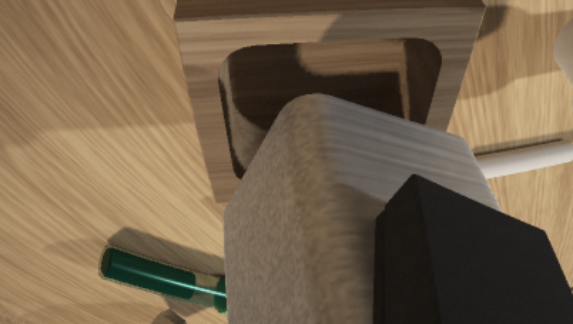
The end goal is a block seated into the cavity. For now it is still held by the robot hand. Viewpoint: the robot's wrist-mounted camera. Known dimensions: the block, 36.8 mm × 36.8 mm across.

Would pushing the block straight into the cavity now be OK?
No. Swing the block's back end 6° away from the camera, pivoting on its tip. Turn it 26° counterclockwise, as seen from its back end. Shift the block 4.5 mm toward the camera. Then slide it straight in.
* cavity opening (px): [329, 122]
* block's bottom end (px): [344, 188]
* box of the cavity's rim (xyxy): [213, 36, 449, 188]
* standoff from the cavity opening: 12.2 mm
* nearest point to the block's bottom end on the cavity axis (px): [340, 174]
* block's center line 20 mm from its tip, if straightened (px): [367, 289]
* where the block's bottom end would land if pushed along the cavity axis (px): [334, 136]
